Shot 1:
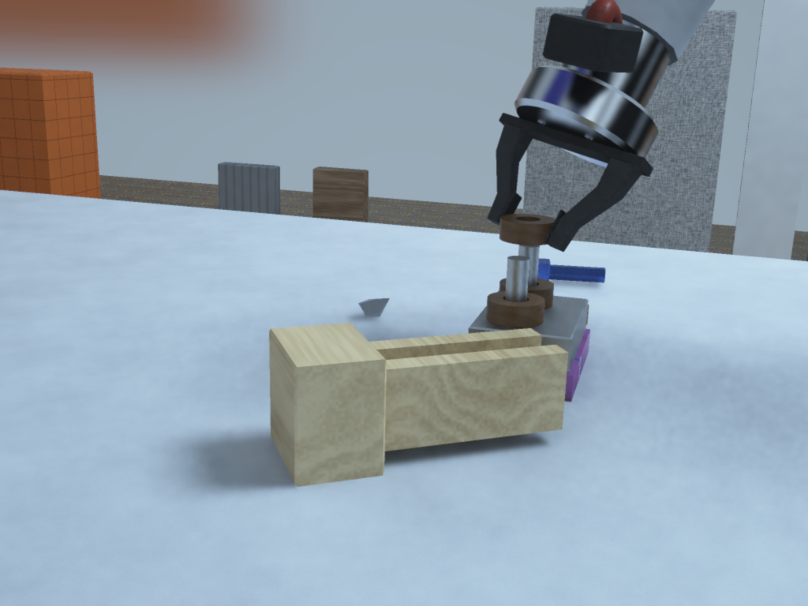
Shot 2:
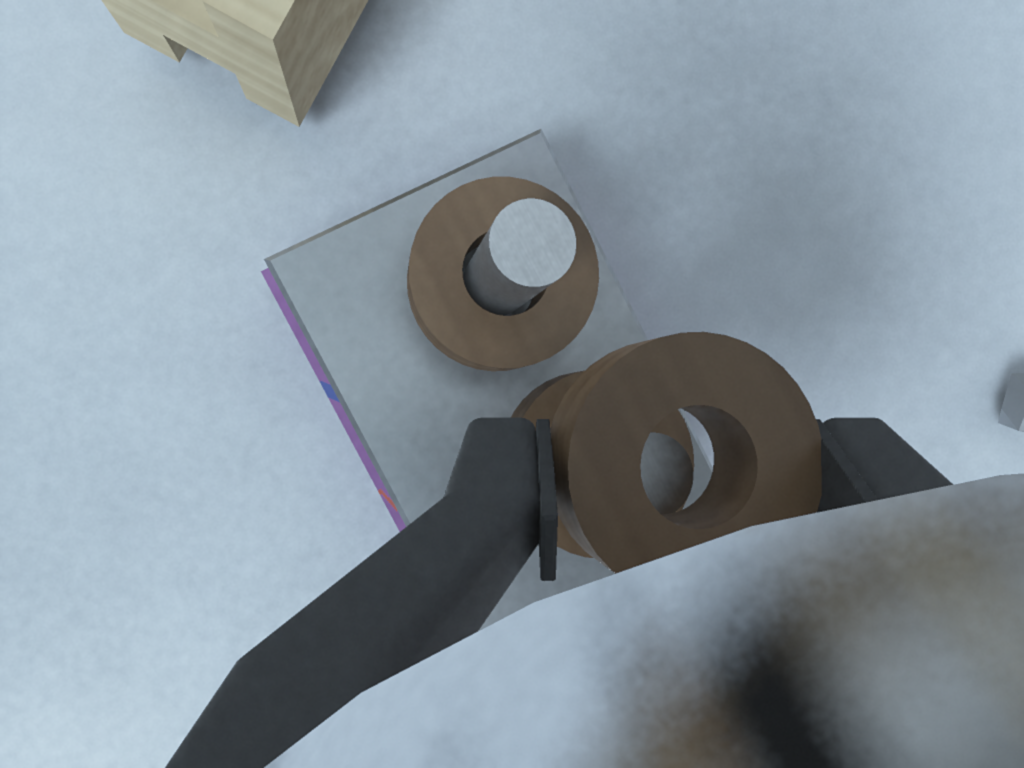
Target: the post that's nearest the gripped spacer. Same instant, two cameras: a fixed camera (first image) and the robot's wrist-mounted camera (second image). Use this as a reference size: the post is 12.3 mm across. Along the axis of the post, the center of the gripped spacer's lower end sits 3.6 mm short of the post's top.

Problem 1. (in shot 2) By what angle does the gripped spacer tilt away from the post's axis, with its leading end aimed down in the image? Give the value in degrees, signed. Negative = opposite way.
0.0

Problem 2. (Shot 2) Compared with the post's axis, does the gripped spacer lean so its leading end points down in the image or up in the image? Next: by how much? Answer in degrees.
0.0°

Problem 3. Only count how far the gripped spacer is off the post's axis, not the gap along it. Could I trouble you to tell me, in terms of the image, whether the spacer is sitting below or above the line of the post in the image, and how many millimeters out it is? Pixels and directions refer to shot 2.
Above, 2.6 mm

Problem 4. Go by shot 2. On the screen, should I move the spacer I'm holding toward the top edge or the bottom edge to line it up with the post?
bottom

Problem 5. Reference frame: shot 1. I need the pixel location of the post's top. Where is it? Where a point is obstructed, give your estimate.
(529, 245)

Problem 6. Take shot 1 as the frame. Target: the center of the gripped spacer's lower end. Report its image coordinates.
(526, 239)

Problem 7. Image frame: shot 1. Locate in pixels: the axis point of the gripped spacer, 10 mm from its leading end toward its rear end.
(527, 223)

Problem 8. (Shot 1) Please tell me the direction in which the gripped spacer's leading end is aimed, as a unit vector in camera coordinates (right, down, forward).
[-0.03, 0.96, 0.28]

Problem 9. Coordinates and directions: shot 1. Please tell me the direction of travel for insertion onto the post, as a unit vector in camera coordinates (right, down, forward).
[-0.03, 0.96, 0.28]

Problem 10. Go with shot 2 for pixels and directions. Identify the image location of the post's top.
(652, 476)

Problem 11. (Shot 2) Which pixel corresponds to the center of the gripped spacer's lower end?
(662, 459)

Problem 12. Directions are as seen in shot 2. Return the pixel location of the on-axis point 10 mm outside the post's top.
(679, 483)

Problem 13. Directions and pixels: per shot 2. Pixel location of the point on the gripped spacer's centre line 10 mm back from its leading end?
(691, 465)

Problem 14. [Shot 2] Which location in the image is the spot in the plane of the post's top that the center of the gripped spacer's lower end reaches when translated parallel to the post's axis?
(653, 457)

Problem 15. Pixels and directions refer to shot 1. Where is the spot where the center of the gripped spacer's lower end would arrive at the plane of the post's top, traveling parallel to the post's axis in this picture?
(526, 245)

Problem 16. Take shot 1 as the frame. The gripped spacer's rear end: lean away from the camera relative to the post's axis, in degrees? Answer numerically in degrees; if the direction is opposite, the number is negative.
0.0
